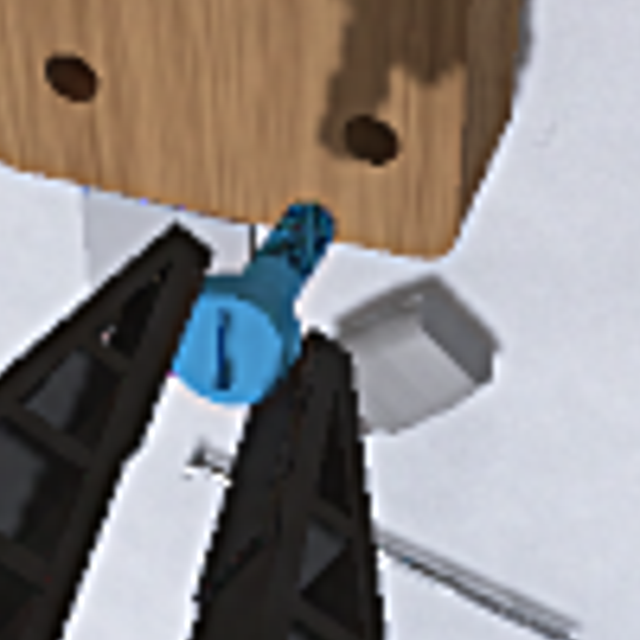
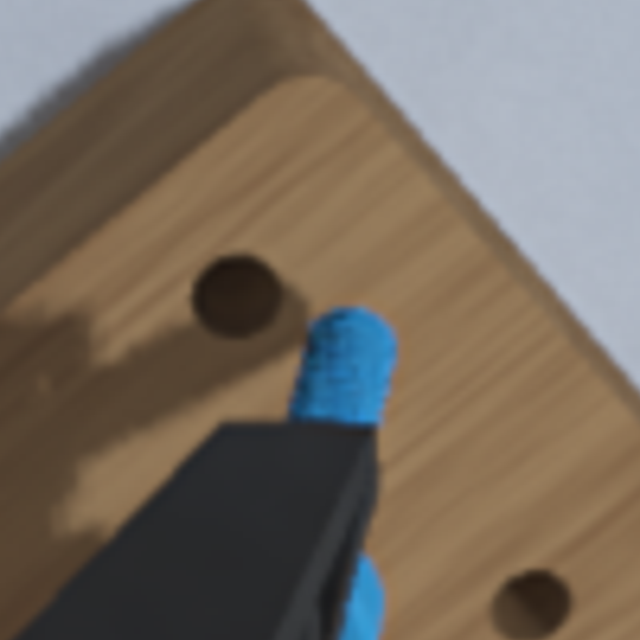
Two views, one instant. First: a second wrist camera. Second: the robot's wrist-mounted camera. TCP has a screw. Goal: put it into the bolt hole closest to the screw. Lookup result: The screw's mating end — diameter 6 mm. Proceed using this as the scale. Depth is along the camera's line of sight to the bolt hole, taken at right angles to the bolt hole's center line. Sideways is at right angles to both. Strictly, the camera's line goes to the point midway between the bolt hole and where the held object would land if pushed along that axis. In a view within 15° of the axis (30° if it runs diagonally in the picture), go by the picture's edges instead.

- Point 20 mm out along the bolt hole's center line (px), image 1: [306, 259]
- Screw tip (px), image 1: [309, 226]
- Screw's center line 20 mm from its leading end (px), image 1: [260, 298]
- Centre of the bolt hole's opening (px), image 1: [370, 140]
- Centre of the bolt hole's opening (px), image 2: [237, 296]
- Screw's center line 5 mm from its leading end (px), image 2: [342, 384]
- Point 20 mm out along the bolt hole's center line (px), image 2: [286, 425]
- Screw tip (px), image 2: [353, 342]
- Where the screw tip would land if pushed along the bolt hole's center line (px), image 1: [339, 171]
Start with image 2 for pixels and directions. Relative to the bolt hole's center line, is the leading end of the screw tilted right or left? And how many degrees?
Right, 20.2 degrees
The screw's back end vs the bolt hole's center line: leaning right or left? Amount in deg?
Left, 20.2 degrees
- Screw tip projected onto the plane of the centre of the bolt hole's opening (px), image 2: [327, 285]
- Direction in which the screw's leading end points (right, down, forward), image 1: [0.16, -0.39, 0.91]
